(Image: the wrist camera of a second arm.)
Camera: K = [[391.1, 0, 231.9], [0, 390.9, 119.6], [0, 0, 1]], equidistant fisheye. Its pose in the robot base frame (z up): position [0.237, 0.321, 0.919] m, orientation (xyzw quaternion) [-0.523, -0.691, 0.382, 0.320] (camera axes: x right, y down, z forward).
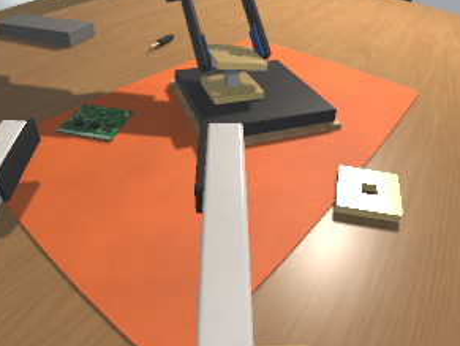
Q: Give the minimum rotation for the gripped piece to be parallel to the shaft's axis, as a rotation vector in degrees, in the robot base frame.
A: [6, 4, 0]

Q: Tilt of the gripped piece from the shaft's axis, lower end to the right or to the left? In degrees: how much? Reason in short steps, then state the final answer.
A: Lower end at [233, 60]
10 mm back along its center line: [235, 48]
If it were straight, that would be at [234, 48]
The difference has a component of 1.5 px to the right
At about 1.23 px/mm, that's 1.5 / 1.23 = 1.2 mm
Its top leans asin(1.2 / 10) = 7° that way, so its lower end points to the left
So: Left, 7 degrees

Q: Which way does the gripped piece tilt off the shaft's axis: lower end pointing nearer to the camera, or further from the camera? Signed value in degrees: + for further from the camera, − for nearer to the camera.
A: -3

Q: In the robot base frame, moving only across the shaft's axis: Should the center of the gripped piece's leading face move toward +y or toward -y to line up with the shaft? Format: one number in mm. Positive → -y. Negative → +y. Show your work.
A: Move to the right ≈ -0.9 mm, along [-0.23, 0.97, 0.00]
Move further from the camera ≈ -0.4 mm, along [-0.97, -0.23, 0.00]
y: -0.9 × 0.97 + -0.4 × -0.23 = -0.8 mm
So: 0.8

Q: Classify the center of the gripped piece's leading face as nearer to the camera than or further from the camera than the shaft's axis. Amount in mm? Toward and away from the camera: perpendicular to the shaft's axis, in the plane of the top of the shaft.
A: Unclear from this view: somewhere between 8.0 mm nearer and 6.0 mm further. A closer look or another angle would help.

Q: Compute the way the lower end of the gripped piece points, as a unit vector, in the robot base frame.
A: [0.07, -0.11, -0.99]

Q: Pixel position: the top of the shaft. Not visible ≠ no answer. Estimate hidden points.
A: [231, 72]

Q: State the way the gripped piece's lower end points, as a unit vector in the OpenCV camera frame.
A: [-0.17, 0.87, 0.46]

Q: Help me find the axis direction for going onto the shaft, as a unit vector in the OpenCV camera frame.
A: [-0.04, 0.86, 0.50]

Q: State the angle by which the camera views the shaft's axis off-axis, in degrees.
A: 67 degrees

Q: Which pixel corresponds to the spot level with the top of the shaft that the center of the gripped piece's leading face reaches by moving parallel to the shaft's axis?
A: [233, 72]
